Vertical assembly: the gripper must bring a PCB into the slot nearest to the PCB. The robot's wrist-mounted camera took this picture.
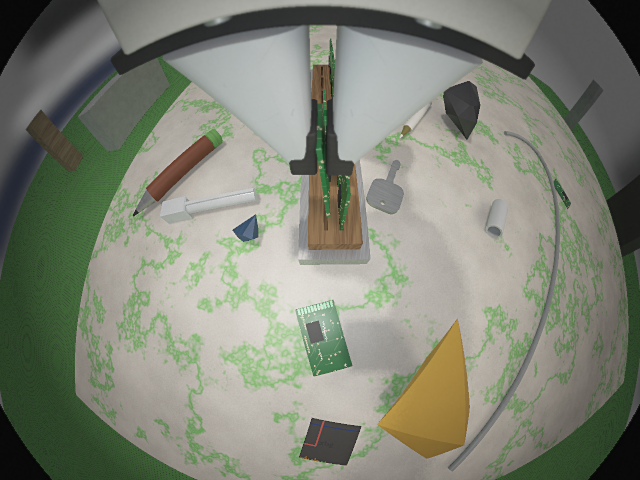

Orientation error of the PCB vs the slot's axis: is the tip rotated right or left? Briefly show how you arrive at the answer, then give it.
Tip at (328, 194)
30 mm back along its center line: (322, 150)
If it were straight, that would be at (331, 150)
The difference has a component of 8.1 px left
At about 2.79 px/mm, that's 8.1 / 2.79 = 2.9 mm
Its rear end leans asin(2.9 / 30) = 6° that way, so its tip points right
So: right

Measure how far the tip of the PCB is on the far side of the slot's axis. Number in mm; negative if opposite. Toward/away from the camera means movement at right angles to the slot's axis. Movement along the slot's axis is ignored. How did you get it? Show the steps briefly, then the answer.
Tip at (328, 194), slot at (325, 211)
Gap along the axis ≈ 27.0 mm
Pushed straight in, it lands at (326, 219)
Its miss has a component of 8.3 px towards the camera
Scale that way ≈ 1.52 px/mm
Offset = 8.3 / 1.52 = 5.5 mm
So: -5.5

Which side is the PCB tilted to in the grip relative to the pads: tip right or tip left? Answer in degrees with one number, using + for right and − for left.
6

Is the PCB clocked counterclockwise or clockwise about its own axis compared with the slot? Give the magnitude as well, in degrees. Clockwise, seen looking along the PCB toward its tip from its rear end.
clockwise, 1°

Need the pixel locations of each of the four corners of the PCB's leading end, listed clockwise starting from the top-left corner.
(326, 174), (329, 174), (330, 216), (326, 217)

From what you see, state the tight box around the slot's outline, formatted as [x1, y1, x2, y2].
[323, 193, 327, 230]

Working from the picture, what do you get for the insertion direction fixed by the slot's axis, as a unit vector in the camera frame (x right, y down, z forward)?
[0.00, 0.36, 0.93]

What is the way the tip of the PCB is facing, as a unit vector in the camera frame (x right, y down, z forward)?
[0.10, 0.36, 0.93]
